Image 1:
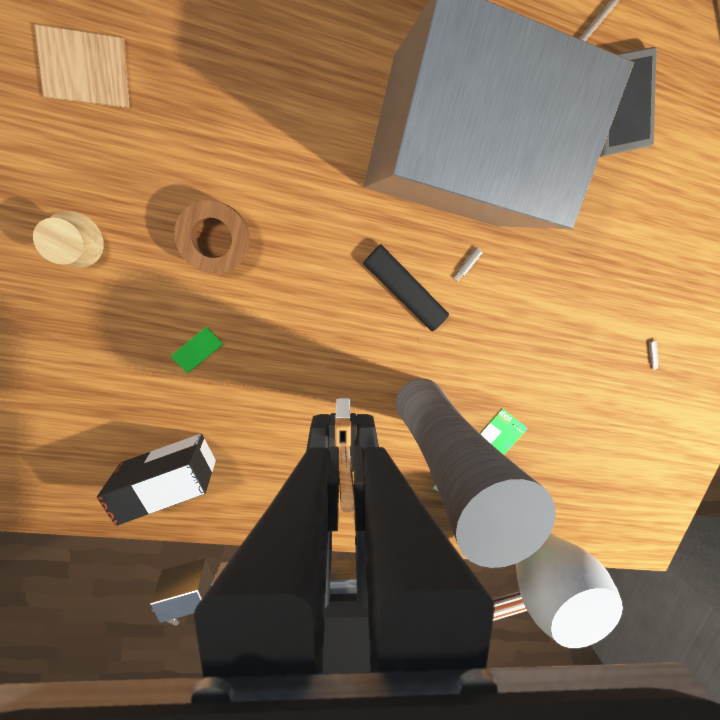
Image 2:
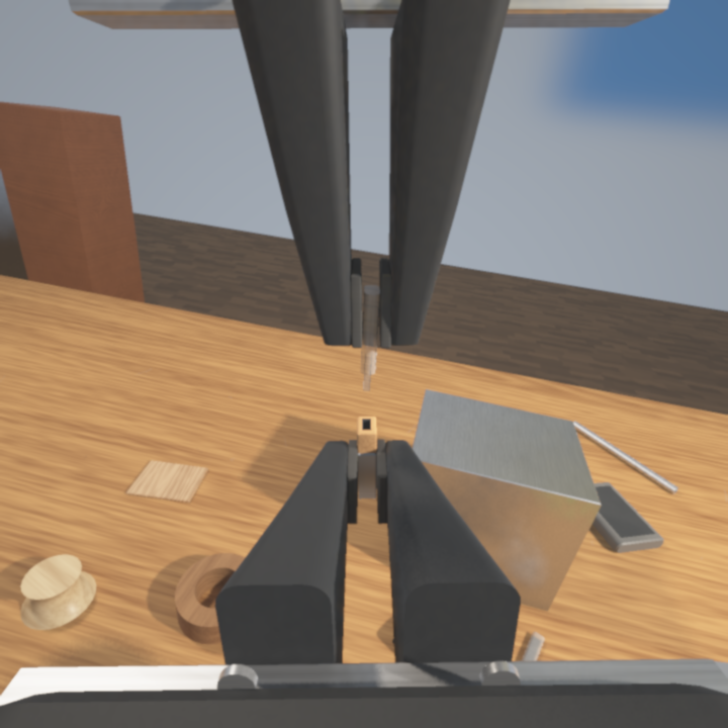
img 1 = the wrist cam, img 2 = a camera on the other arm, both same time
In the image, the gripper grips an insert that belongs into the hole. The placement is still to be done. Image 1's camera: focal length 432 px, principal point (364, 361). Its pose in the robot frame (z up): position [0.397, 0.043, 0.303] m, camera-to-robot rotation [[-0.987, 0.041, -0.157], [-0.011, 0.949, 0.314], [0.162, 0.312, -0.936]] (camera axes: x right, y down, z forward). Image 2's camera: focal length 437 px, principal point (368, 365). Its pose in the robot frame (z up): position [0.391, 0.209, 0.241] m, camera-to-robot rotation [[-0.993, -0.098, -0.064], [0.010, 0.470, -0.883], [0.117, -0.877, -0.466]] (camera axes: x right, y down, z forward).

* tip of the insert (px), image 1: (342, 447)
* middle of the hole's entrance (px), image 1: (342, 436)
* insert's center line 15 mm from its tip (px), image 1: (345, 475)
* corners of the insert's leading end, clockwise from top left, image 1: (340, 441), (345, 441), (345, 453), (340, 453)
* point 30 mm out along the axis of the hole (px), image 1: (341, 490)
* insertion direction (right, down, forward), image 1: [-0.04, -0.32, 0.95]
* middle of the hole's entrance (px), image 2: (366, 424)
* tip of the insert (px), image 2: (366, 387)
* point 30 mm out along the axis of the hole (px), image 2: (365, 320)
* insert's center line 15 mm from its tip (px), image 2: (369, 335)
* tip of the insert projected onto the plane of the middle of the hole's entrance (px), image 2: (366, 419)
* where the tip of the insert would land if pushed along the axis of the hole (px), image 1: (342, 431)
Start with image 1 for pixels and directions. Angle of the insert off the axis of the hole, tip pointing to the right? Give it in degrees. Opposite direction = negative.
-3
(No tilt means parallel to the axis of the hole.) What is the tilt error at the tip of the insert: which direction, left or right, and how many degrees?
Left, 3°
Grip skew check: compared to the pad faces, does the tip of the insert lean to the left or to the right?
left
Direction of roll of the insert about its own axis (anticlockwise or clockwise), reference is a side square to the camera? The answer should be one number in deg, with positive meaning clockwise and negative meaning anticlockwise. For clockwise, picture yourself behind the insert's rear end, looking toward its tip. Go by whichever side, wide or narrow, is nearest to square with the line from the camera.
5
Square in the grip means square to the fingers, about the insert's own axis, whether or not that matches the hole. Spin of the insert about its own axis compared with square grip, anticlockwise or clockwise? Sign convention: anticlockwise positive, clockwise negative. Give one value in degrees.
0
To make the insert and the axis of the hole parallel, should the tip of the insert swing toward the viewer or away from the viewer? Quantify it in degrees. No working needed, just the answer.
away, 1°
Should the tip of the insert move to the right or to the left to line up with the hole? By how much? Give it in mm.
0 mm
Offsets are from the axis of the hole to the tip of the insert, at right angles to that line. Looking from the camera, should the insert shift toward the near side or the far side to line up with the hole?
Far side
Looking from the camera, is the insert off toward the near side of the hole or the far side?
Near side
